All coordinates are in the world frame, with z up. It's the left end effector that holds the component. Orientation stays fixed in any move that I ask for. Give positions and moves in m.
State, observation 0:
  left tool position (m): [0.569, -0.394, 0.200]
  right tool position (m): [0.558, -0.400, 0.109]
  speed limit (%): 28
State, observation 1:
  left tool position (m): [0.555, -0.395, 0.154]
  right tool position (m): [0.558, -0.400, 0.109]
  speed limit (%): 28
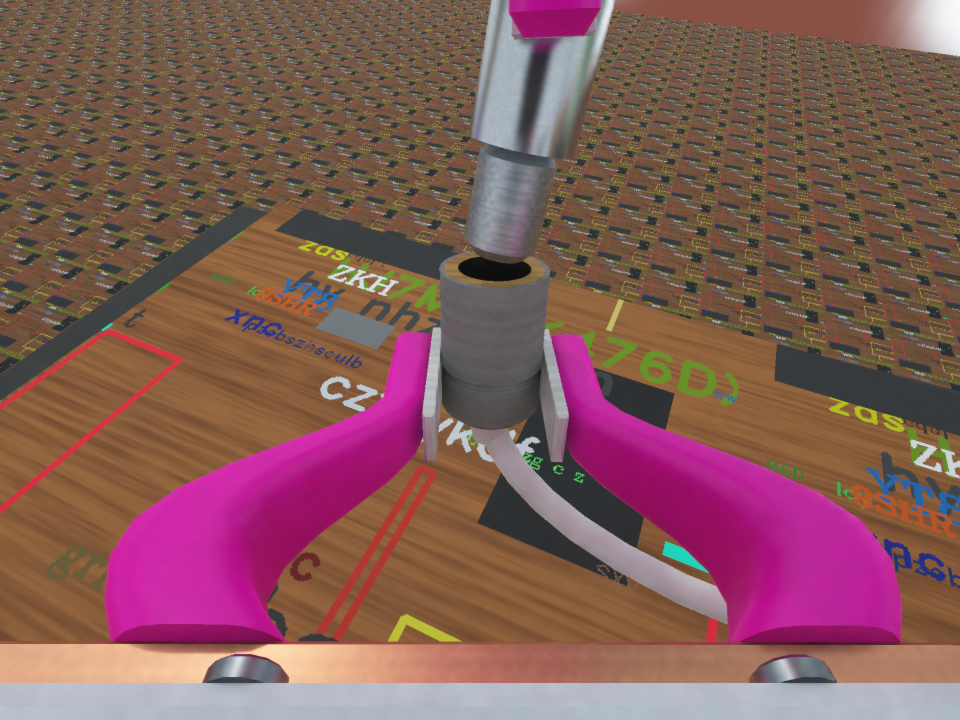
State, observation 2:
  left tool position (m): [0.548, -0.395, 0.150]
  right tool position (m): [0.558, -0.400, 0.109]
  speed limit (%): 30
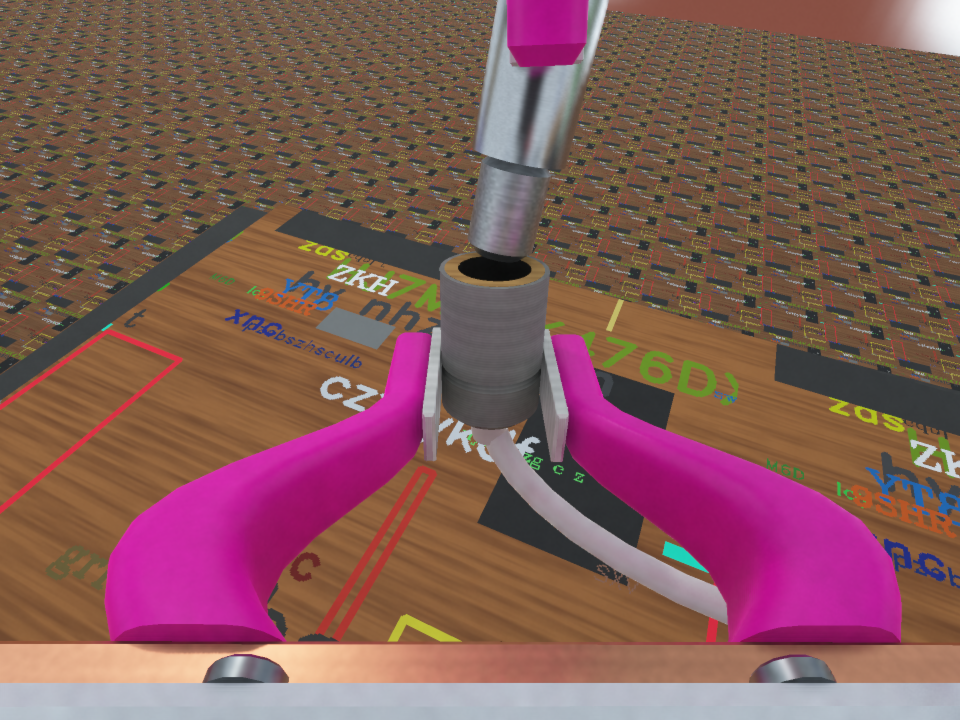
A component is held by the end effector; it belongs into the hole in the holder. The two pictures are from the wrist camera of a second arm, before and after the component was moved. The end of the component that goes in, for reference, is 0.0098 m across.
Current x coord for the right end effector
0.558 m
